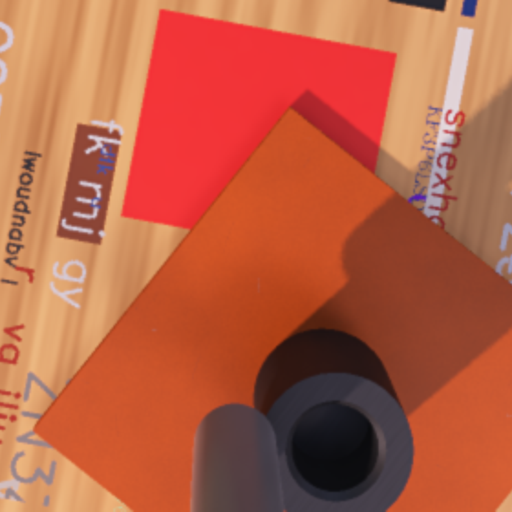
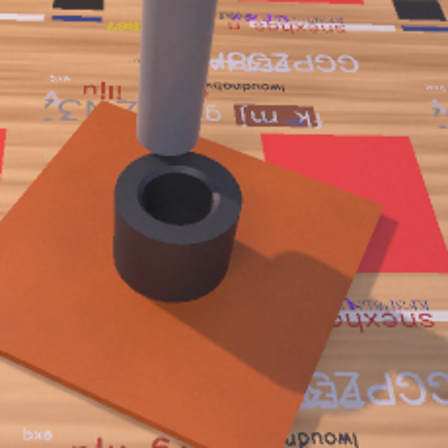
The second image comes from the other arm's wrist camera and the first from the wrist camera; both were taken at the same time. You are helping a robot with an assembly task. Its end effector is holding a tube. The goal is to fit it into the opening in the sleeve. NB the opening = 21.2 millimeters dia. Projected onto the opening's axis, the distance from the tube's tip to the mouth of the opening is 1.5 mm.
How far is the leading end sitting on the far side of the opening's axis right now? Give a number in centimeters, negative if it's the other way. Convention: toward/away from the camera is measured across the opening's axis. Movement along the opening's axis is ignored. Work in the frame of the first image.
-0.58
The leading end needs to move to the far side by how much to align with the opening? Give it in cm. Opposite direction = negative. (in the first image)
+0.58
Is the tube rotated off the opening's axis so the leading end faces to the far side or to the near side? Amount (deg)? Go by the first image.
0°
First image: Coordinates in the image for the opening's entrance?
(335, 451)
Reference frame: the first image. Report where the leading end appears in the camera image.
(234, 444)
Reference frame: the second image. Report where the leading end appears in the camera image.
(167, 133)
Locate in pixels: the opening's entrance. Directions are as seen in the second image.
(178, 194)
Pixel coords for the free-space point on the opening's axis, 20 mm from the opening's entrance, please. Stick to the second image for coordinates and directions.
(184, 143)
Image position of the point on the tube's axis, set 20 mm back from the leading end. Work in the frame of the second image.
(172, 80)
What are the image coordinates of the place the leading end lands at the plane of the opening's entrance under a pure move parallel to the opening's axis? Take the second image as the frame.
(167, 137)
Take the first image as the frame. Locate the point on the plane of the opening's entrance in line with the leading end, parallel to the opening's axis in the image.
(234, 441)
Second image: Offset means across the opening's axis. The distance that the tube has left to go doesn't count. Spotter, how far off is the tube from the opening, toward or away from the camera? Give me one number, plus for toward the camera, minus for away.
-23.9 mm
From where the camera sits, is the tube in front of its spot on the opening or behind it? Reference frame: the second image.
behind
